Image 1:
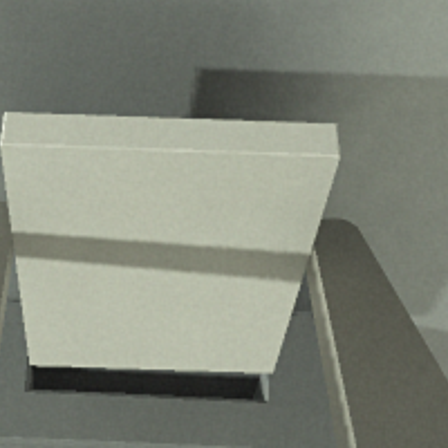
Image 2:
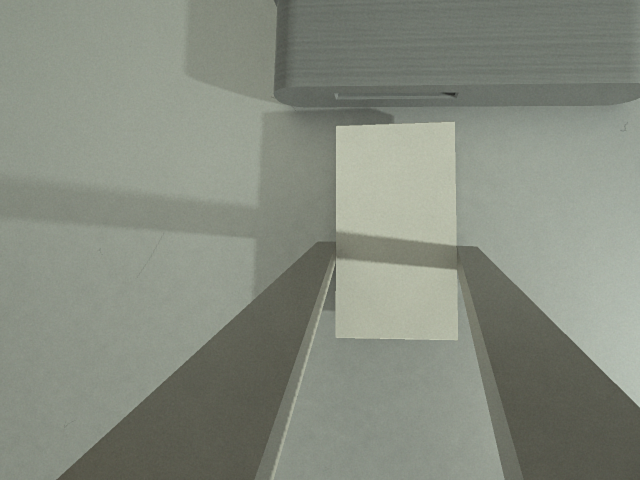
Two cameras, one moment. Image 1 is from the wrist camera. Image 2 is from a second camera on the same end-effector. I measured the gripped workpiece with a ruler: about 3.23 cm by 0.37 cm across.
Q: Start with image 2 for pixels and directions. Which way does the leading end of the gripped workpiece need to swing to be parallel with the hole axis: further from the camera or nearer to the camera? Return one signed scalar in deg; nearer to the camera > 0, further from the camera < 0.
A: 1
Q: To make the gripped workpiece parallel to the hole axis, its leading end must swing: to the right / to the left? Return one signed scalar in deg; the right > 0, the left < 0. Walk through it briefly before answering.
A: Leading end at (394, 125)
50 mm back along its center line: (395, 306)
If it were straight, that would be at (388, 305)
The difference has a component of 7.0 px to the right
At about 3.71 px/mm, that's 7.0 / 3.71 = 1.9 mm
Its back end leans asin(1.9 / 50) = 2° that way, so its leading end points to the left
So: 2
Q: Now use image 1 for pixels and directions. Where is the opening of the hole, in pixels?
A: (147, 378)
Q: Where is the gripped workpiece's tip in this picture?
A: (151, 355)
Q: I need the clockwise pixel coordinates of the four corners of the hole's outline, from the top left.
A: (31, 358), (263, 369), (264, 398), (29, 387)
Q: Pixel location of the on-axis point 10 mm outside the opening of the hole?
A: (152, 350)
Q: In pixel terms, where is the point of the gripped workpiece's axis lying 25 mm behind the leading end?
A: (158, 278)
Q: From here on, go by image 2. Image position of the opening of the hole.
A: (395, 96)
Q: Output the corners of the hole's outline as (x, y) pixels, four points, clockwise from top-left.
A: (336, 94), (456, 93), (454, 97), (338, 98)
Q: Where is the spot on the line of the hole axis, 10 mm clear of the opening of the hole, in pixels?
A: (394, 131)
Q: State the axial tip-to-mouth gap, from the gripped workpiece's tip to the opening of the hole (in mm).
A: 8.3
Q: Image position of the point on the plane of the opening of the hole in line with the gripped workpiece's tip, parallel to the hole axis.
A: (395, 95)
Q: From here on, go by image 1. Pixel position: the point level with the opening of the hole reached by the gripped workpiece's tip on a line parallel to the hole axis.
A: (147, 379)
